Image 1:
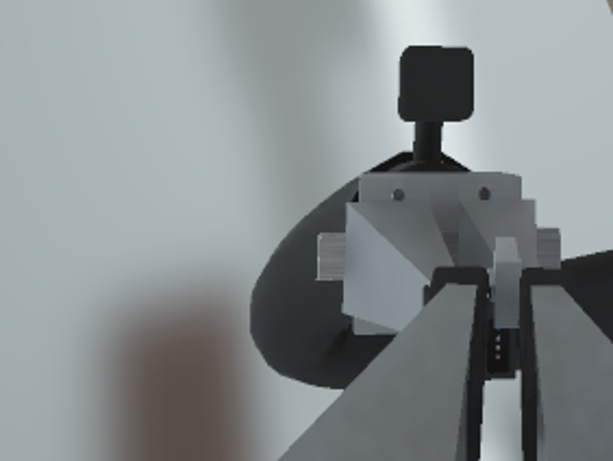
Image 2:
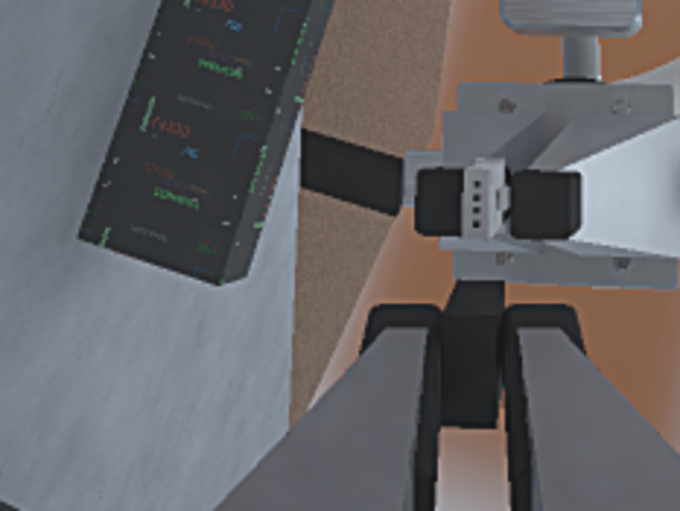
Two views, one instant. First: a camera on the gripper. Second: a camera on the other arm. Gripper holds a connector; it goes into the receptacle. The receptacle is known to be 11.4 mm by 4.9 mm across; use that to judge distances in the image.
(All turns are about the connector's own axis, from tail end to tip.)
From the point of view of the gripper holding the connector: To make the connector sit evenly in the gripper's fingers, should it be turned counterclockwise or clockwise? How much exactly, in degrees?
0°
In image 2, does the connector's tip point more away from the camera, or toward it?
Toward
